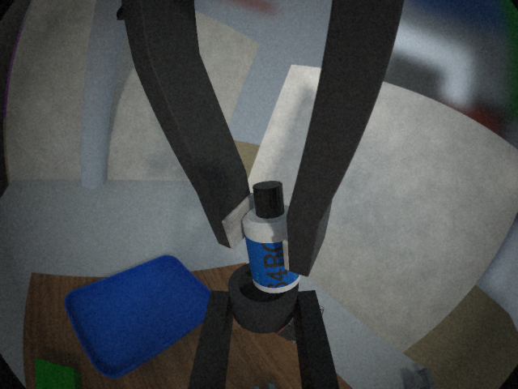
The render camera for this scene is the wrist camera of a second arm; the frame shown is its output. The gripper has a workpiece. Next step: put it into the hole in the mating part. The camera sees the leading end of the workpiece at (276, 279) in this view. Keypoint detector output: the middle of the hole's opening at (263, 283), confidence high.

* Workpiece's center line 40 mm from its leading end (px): (269, 205)
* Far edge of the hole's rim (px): (264, 266)
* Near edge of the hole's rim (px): (261, 302)
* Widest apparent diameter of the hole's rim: 50 px
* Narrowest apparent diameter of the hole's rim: 35 px
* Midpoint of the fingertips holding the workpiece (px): (270, 241)
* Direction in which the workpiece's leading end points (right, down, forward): [0.11, 0.96, 0.27]
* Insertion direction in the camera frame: [0.00, 0.95, 0.32]
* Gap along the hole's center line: 1.7 mm
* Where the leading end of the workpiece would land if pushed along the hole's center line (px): (276, 281)
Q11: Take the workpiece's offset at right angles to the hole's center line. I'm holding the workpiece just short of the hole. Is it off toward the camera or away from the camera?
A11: It's off away from the camera.
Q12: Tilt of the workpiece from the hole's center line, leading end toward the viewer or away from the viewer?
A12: Toward
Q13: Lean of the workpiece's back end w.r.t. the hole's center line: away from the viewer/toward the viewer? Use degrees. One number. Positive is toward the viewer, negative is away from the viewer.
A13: -3
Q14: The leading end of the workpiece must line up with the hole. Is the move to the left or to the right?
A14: Left
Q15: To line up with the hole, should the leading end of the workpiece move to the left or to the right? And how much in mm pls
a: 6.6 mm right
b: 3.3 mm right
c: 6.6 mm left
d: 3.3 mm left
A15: c
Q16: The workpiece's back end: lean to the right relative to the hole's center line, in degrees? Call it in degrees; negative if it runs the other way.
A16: -6
